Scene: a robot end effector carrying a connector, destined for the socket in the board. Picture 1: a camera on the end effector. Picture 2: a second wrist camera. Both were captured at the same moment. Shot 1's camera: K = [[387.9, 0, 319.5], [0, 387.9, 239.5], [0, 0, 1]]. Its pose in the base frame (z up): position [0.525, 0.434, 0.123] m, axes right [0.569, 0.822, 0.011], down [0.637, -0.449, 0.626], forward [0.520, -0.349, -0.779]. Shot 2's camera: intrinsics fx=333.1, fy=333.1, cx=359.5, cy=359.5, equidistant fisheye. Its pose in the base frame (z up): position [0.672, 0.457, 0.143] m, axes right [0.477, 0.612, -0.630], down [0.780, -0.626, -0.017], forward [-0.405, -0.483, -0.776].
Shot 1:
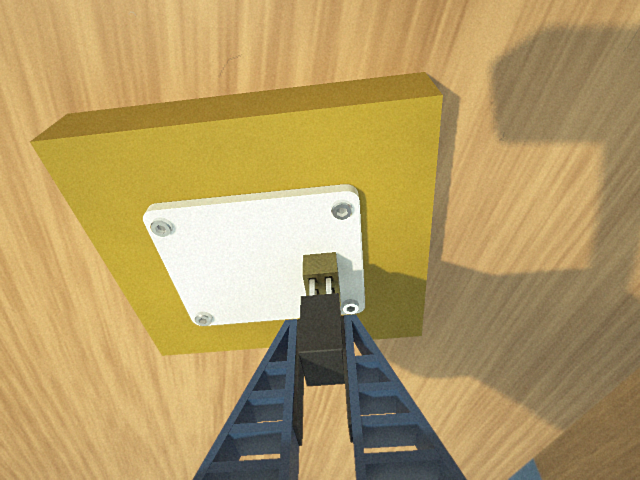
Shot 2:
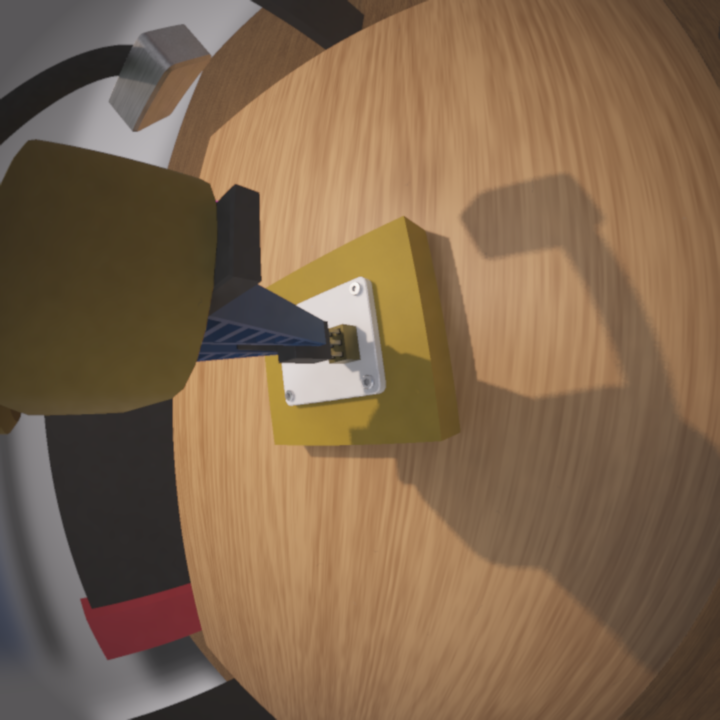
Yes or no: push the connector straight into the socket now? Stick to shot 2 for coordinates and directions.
Yes. It's lined up and straight, so push it straight in.
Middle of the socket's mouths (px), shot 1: (322, 291)
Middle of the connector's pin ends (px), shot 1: (322, 291)
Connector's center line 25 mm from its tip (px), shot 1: (323, 358)
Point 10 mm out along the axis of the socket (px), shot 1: (323, 315)
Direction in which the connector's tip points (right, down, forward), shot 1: [-0.01, -0.62, 0.78]
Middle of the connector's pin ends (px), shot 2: (335, 344)
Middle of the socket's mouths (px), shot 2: (335, 344)
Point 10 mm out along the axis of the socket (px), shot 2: (319, 342)
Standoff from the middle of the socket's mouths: 0 mm
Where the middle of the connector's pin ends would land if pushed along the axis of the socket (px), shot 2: (335, 344)
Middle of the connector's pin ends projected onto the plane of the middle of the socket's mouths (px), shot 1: (322, 291)
